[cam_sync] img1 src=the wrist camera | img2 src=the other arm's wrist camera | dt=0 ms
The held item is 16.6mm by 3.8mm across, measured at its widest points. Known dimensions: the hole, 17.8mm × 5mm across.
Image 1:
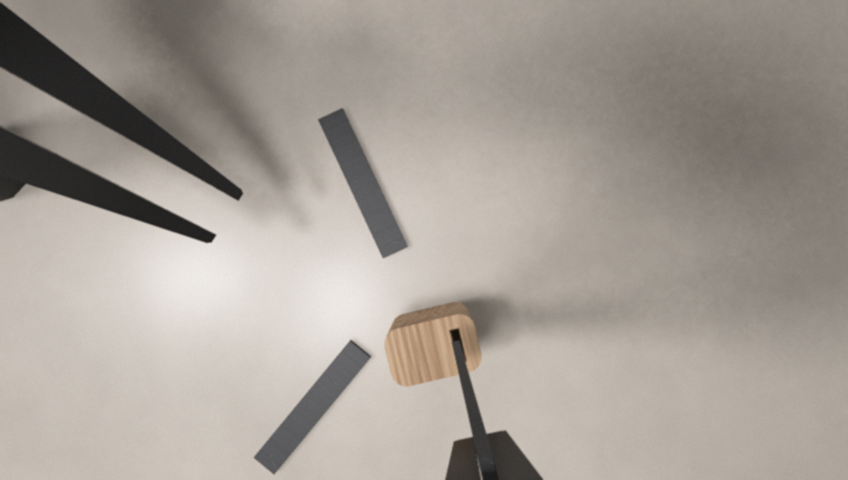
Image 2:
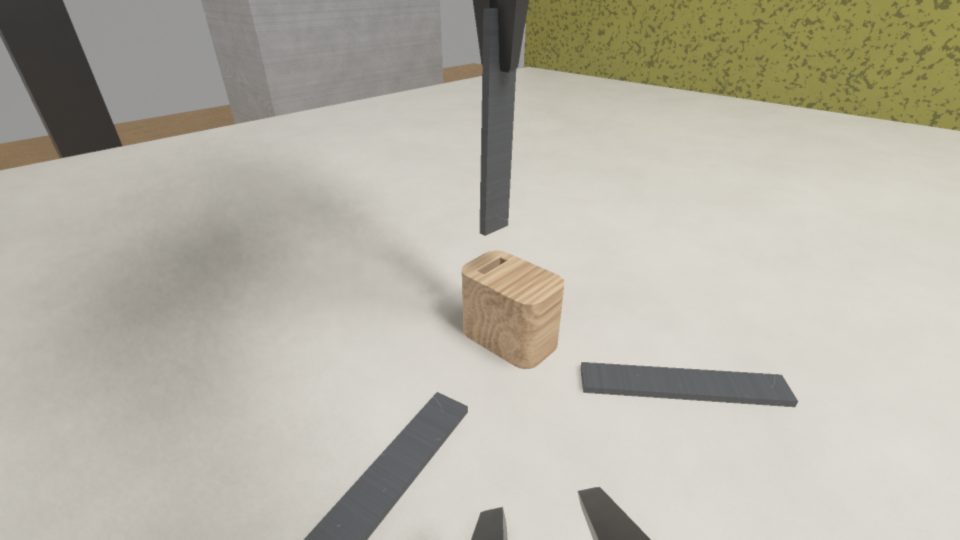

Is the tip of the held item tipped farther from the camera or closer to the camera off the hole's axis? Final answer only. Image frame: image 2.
closer
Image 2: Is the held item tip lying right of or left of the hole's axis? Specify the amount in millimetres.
0.7 mm right
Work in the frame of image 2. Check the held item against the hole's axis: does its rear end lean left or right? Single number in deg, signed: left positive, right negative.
-1
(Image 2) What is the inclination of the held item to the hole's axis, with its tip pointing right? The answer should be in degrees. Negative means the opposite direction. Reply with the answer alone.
-1
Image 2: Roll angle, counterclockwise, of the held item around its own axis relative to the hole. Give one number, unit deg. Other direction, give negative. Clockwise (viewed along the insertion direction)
-1
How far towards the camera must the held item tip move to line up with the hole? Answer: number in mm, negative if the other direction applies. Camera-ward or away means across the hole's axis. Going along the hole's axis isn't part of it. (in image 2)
-0.7
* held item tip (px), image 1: (459, 358)
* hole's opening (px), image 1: (458, 346)
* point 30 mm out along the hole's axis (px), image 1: (462, 364)
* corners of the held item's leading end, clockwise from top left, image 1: (451, 342), (459, 340), (466, 374), (458, 375)
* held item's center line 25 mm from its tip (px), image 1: (464, 379)
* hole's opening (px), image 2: (492, 264)
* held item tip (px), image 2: (494, 229)
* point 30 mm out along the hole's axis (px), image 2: (492, 210)
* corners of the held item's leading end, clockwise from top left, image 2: (479, 233), (502, 223), (508, 226), (485, 236)
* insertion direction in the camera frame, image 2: [0.00, 0.85, 0.53]
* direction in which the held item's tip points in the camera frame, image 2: [-0.02, 0.87, 0.50]
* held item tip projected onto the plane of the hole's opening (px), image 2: (493, 265)
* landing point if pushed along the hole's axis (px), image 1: (456, 346)
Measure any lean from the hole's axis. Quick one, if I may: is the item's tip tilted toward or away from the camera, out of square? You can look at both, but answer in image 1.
Toward
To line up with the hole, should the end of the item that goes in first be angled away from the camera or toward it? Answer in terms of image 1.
away
